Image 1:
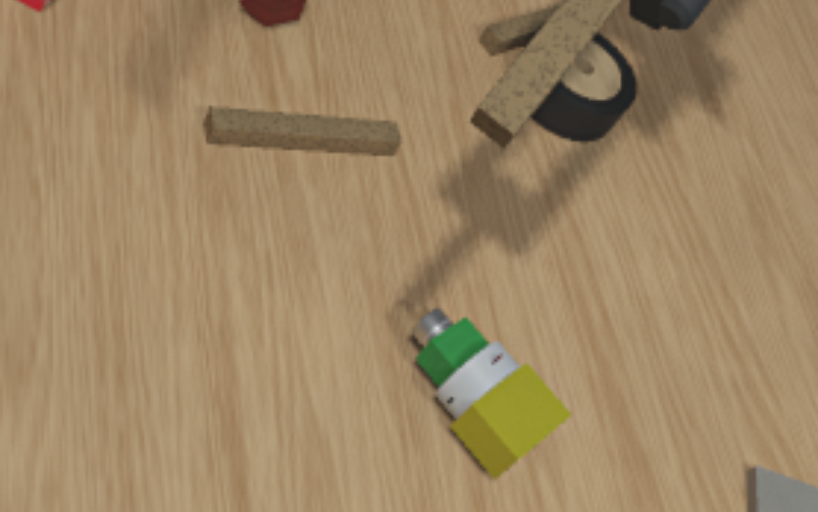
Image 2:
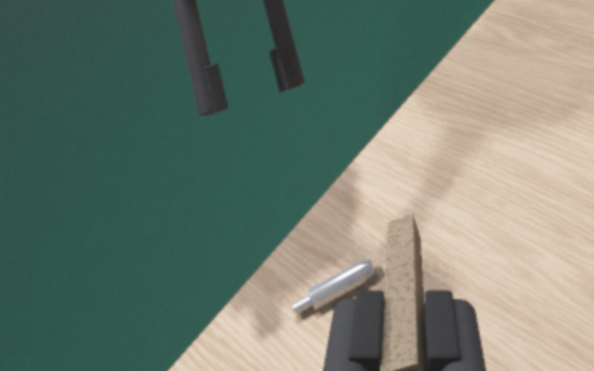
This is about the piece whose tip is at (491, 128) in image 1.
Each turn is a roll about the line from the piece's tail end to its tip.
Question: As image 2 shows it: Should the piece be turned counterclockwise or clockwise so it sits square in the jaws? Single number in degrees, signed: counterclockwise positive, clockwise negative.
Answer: -18
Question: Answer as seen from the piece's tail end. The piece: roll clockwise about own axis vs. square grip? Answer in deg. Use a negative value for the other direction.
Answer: -18
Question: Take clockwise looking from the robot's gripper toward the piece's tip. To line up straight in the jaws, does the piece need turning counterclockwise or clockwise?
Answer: Clockwise
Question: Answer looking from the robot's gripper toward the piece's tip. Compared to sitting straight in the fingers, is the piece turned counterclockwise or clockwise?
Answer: Counterclockwise
